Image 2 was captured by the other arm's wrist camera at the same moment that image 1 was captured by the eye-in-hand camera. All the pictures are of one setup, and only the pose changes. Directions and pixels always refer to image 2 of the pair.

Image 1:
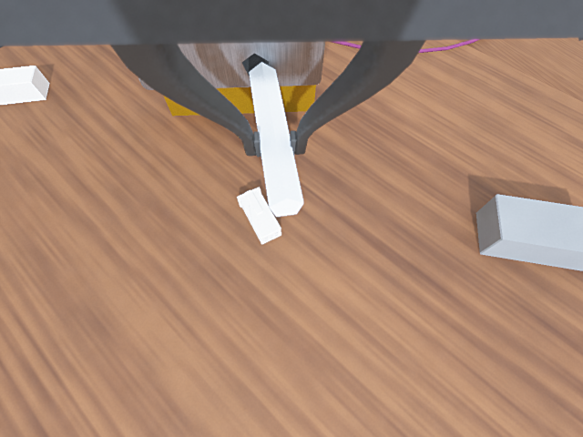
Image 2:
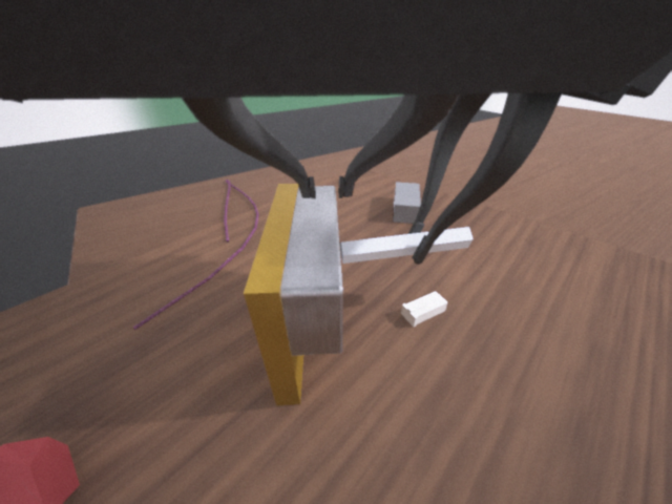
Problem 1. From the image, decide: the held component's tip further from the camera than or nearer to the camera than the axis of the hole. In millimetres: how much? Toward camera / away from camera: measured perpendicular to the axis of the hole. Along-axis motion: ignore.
4.4 mm further

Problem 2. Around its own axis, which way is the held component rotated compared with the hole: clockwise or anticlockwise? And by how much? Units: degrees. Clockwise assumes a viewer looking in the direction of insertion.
1° clockwise

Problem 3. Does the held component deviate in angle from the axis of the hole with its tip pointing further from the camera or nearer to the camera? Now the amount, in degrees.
4° nearer

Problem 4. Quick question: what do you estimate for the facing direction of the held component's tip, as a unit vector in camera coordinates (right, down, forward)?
[-0.99, 0.12, -0.10]

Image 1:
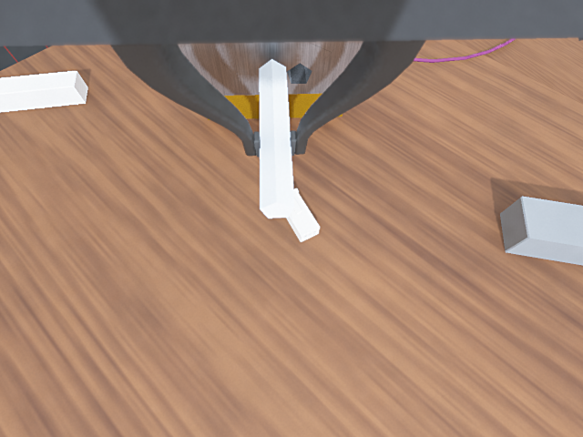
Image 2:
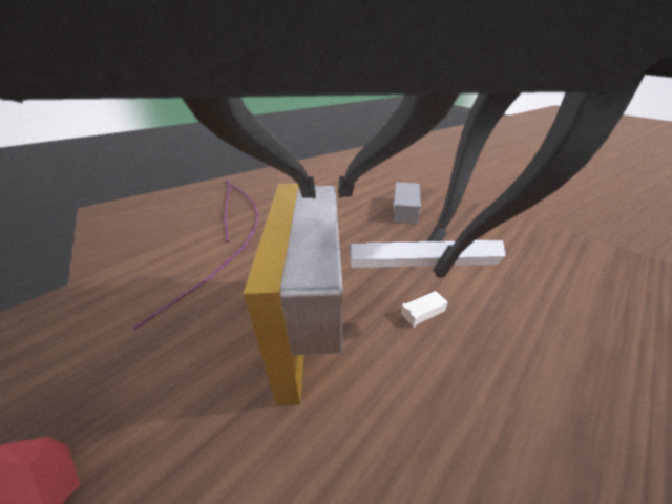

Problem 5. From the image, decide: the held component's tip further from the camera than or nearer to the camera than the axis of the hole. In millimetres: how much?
15.9 mm nearer

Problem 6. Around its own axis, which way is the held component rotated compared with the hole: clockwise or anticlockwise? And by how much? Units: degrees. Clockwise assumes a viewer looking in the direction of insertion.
2° anticlockwise

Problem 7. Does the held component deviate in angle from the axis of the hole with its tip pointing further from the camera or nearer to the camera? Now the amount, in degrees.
0°

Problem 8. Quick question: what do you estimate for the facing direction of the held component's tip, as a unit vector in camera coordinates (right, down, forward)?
[-1.00, 0.02, -0.04]

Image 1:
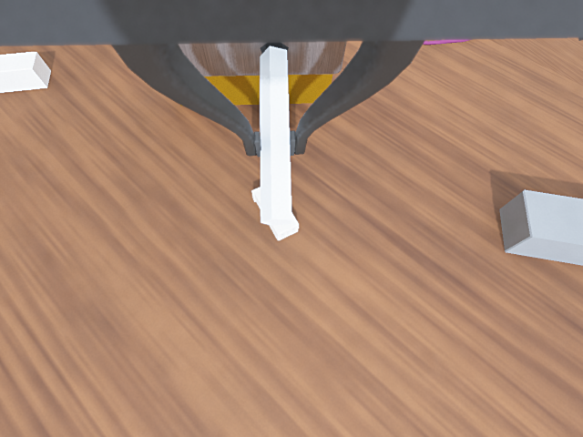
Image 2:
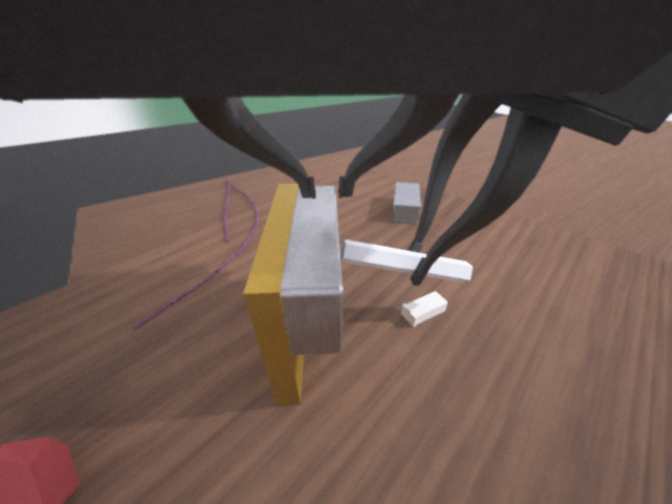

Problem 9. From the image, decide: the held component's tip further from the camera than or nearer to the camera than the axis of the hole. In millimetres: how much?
0.1 mm further

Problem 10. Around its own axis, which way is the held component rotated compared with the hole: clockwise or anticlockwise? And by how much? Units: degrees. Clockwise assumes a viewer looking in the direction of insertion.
19° anticlockwise

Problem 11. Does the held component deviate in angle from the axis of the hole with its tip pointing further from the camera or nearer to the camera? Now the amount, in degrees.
7° nearer

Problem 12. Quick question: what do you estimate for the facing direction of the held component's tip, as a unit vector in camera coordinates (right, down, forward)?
[-0.97, -0.17, -0.16]

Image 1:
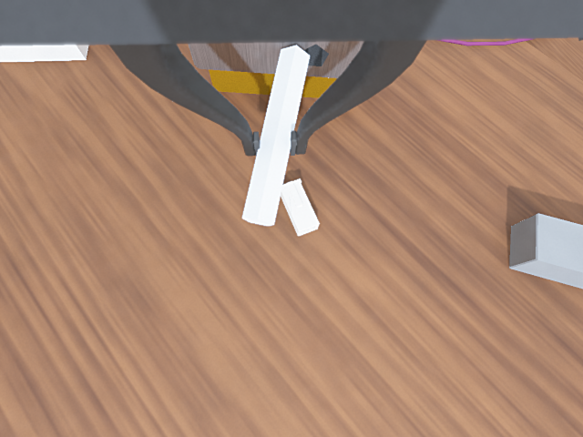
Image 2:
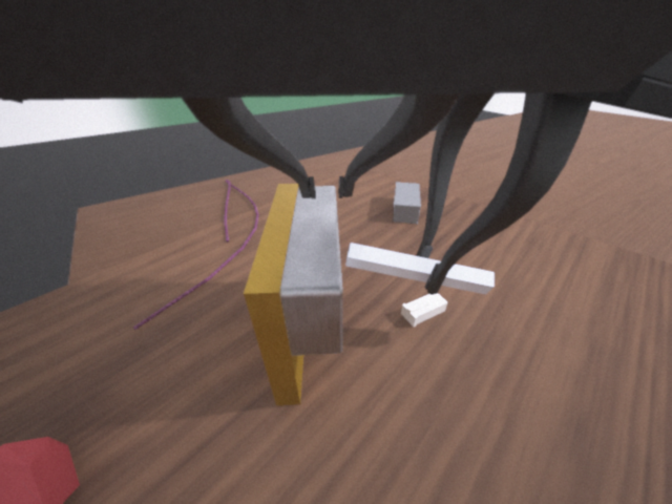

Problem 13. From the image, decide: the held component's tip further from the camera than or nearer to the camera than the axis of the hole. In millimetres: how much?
10.4 mm nearer

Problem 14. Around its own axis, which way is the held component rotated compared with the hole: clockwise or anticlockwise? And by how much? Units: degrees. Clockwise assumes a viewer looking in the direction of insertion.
3° clockwise

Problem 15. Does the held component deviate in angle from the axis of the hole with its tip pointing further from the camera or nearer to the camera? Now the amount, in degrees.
0°

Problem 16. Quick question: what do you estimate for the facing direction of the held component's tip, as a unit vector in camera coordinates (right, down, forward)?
[-0.98, -0.20, -0.03]

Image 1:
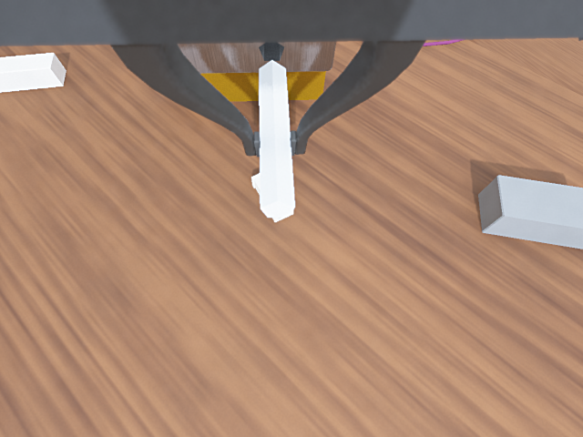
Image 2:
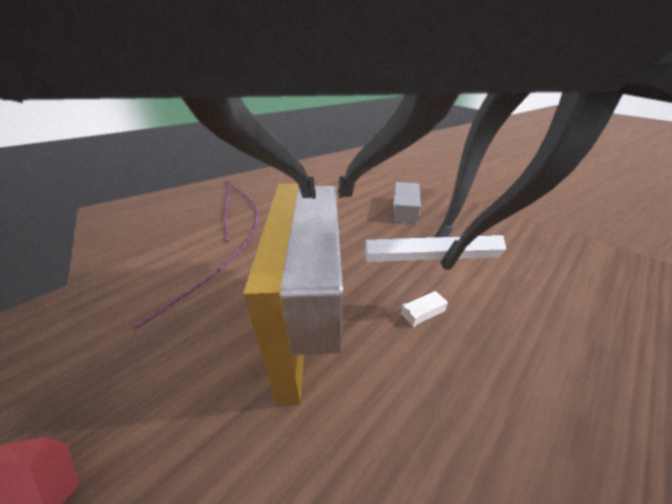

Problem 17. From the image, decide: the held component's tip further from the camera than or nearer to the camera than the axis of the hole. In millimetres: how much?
0.0 mm

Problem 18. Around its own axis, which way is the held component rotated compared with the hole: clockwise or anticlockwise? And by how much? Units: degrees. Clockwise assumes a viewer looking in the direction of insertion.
0°

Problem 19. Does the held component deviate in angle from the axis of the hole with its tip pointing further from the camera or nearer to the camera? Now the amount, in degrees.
0°

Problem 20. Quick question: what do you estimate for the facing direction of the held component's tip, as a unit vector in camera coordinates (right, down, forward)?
[-1.00, 0.03, -0.03]

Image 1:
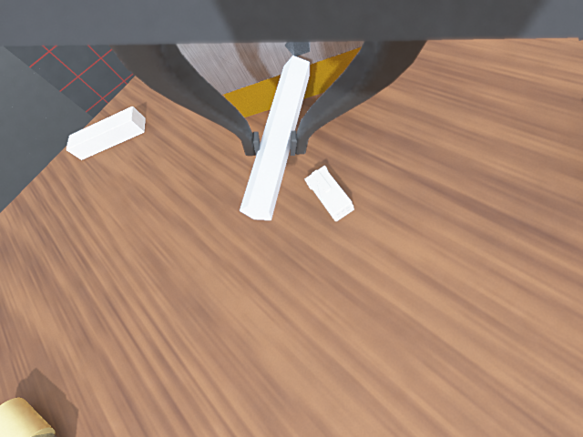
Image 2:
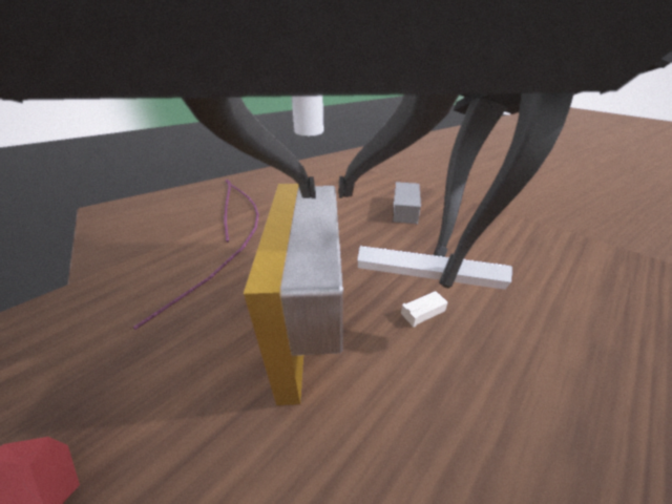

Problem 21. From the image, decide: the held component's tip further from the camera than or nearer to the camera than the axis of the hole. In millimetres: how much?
0.1 mm nearer

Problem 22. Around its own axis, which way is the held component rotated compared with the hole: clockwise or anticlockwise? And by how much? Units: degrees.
2° anticlockwise

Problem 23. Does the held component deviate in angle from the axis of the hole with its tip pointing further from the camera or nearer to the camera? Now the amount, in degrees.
13° further

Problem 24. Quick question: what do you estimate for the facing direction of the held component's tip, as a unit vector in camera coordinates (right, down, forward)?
[-0.97, -0.14, 0.19]
